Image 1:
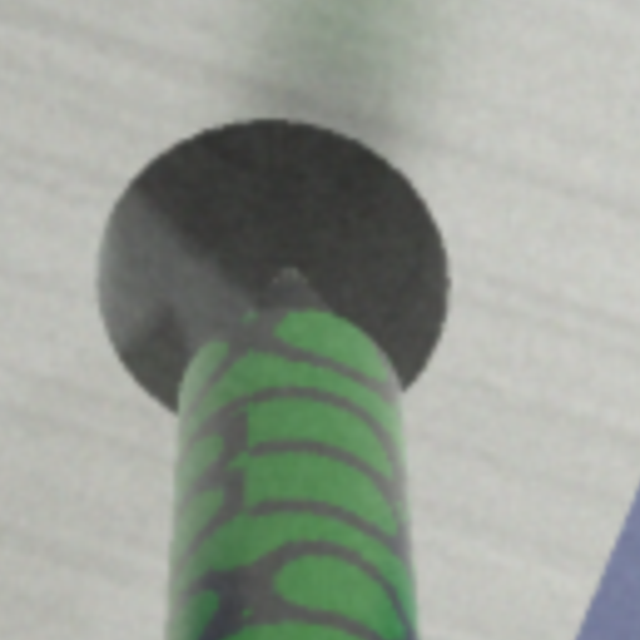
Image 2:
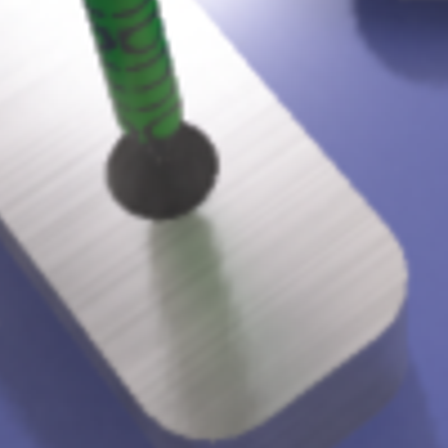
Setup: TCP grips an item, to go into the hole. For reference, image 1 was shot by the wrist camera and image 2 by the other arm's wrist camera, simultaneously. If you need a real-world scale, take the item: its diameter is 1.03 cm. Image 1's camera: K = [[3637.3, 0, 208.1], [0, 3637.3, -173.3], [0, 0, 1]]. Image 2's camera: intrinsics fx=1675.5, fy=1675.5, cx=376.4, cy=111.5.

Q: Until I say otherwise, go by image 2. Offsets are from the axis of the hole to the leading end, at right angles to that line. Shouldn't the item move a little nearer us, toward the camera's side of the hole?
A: Yes

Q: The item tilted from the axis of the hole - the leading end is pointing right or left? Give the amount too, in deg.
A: 1° left

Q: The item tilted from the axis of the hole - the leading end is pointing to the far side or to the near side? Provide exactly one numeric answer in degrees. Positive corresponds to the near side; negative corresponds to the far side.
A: 3
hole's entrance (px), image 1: (272, 284)
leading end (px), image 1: (289, 277)
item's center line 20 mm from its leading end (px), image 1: (290, 456)
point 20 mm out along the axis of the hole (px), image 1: (251, 473)
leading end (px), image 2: (162, 162)
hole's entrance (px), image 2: (162, 168)
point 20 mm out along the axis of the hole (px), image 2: (143, 107)
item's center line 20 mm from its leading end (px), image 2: (145, 94)
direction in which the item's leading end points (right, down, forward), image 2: [0.02, 0.51, 0.86]
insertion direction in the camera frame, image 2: [0.02, 0.47, 0.88]
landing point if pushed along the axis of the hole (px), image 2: (163, 162)
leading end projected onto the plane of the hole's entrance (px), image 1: (289, 275)
